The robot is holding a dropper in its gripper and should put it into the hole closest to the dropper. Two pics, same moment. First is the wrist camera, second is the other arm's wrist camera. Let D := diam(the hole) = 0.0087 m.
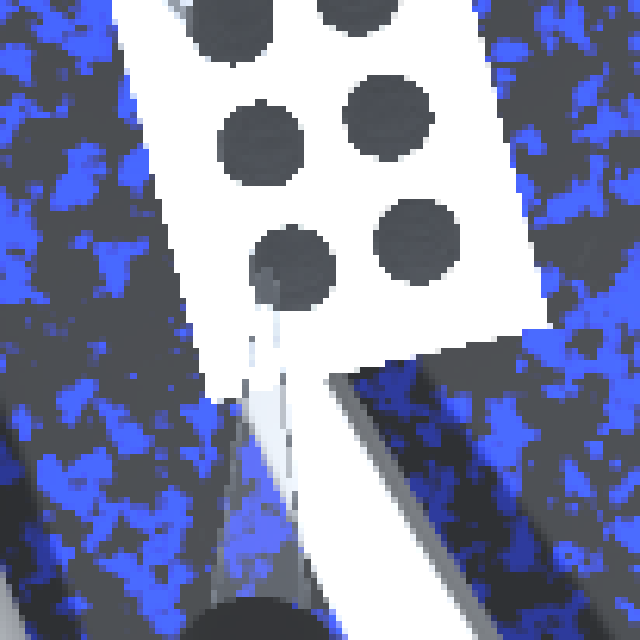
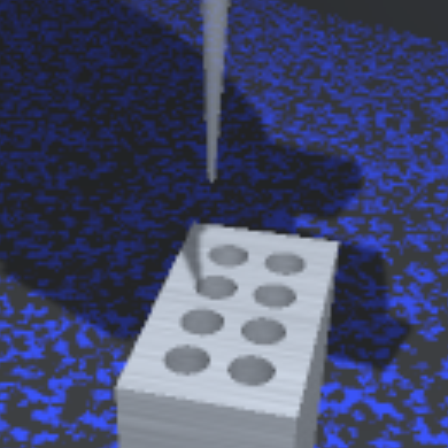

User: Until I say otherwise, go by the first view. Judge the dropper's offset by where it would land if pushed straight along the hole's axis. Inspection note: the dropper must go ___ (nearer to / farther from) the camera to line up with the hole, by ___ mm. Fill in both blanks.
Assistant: Farther from, 0.9 mm

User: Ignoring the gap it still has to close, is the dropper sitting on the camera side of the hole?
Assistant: Yes
